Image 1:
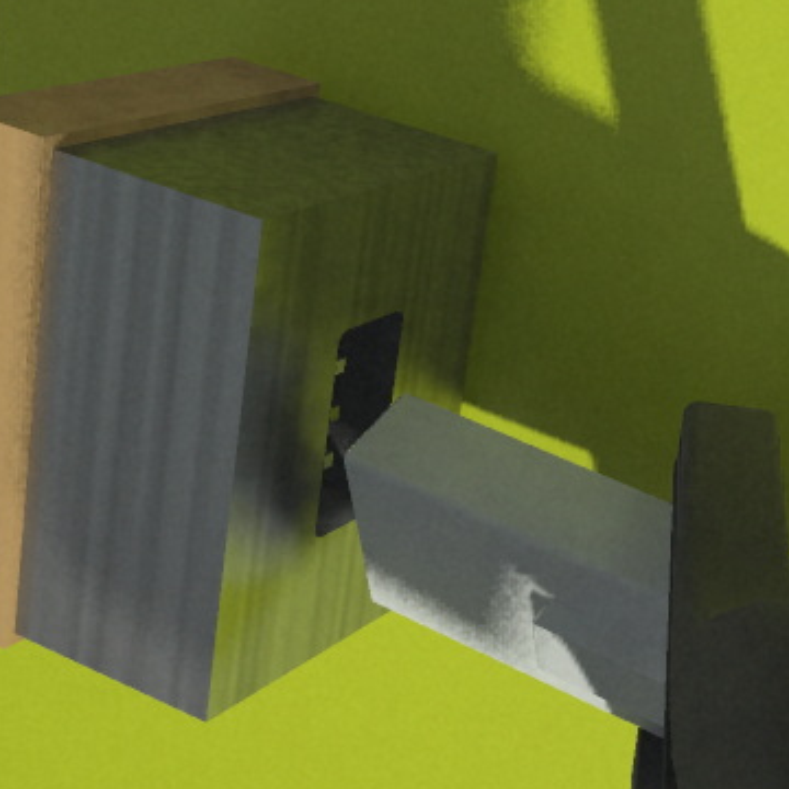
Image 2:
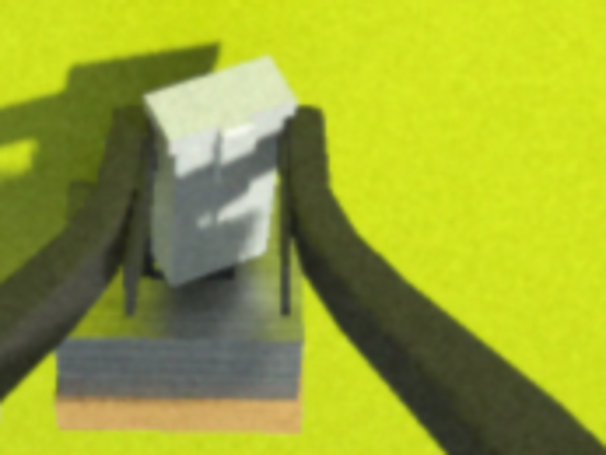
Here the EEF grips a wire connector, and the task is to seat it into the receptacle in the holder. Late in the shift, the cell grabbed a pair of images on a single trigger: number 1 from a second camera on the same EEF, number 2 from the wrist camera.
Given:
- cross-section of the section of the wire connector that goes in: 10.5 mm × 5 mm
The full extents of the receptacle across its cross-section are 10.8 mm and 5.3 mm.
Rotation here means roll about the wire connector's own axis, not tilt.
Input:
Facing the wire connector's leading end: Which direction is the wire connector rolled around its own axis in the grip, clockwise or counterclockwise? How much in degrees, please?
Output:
Clockwise, 26°
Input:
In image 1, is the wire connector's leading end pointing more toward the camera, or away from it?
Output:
Away
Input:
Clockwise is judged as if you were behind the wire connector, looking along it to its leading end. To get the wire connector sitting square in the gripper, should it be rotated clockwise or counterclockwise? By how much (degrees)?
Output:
Clockwise, 26°
